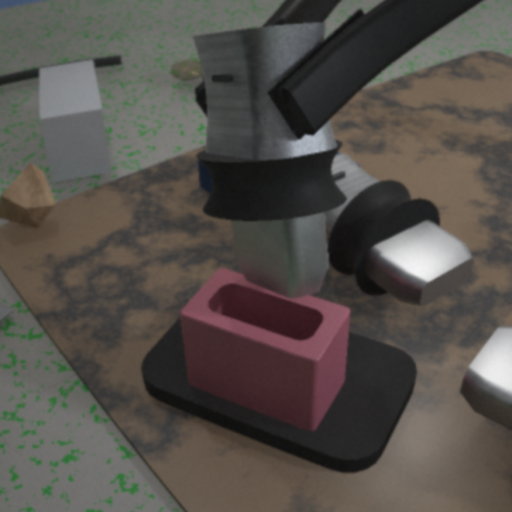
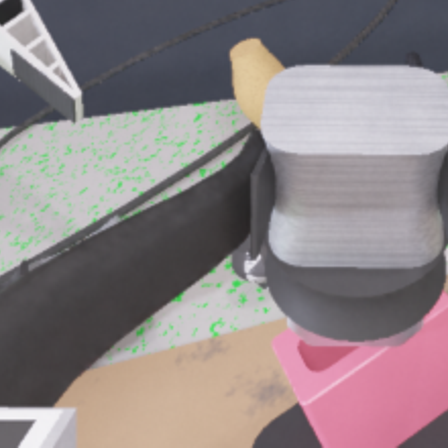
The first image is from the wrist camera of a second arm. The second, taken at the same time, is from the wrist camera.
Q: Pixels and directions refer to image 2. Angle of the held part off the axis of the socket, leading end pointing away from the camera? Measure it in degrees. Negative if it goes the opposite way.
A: +15
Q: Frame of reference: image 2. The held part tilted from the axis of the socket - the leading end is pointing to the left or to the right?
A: Left
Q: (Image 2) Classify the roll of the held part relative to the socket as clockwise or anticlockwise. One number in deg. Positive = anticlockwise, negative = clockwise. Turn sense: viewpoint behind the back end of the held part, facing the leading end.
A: -28
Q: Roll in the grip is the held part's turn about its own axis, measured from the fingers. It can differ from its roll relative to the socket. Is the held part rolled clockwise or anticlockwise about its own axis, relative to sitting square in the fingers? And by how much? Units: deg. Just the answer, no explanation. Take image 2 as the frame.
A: 0°
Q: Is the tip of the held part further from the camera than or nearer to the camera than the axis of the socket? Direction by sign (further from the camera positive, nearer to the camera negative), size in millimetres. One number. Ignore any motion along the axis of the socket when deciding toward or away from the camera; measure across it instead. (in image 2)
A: -6
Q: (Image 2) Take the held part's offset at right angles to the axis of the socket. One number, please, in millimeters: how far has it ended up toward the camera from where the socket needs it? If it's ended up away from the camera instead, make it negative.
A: +6 mm
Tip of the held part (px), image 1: x=281, y=284
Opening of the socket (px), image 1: x=264, y=310
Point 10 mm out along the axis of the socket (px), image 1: x=264, y=282
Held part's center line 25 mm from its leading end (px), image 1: x=273, y=195
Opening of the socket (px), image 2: x=359, y=321
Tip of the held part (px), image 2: x=355, y=326
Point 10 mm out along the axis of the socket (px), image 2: x=346, y=292
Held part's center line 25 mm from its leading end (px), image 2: x=356, y=257
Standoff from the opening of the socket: 6 mm
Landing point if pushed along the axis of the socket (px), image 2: x=362, y=342
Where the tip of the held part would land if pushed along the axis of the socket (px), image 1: x=281, y=299
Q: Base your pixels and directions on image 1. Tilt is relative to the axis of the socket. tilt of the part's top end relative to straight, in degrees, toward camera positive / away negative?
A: -21°
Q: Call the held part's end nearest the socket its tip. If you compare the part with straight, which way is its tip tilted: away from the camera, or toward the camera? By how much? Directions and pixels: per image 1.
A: Toward the camera, 21 degrees
